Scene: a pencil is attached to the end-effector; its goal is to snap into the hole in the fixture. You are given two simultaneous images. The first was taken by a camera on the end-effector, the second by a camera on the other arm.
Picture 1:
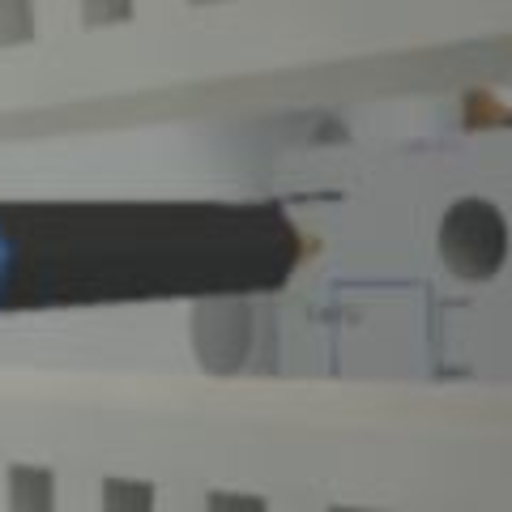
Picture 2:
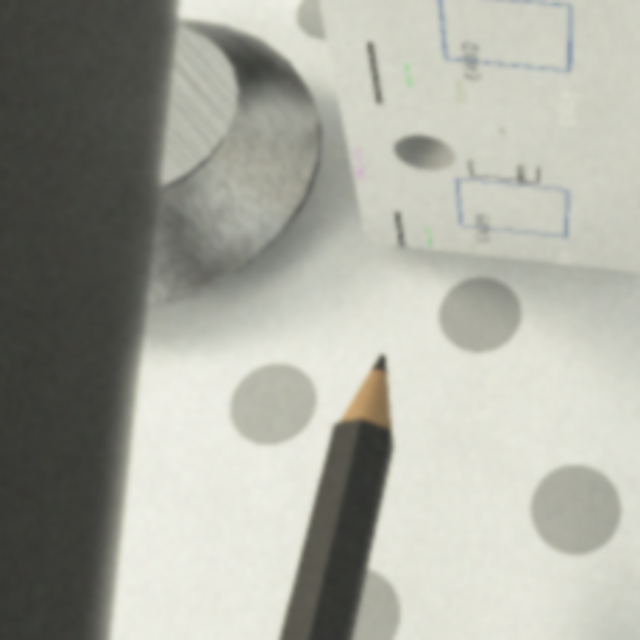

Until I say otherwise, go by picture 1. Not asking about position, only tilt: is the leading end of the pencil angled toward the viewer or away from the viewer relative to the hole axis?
Away

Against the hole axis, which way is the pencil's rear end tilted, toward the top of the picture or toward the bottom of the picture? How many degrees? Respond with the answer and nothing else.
0.0°

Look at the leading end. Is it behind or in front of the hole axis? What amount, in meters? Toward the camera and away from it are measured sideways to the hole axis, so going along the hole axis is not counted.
Behind, 0.0030 m

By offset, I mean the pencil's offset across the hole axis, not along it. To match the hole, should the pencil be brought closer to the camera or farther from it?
Closer

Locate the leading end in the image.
(317, 244)

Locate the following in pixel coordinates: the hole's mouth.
(472, 239)

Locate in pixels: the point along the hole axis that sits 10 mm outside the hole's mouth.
(442, 241)

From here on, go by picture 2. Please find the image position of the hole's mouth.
(424, 153)

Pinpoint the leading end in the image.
(382, 355)

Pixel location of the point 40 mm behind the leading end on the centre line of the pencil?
(326, 595)

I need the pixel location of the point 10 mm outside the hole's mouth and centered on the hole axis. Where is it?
(414, 199)

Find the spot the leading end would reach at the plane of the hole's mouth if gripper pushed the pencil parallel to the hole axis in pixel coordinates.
(424, 162)

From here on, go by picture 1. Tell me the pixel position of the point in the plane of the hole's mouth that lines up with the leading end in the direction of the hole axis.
(454, 239)
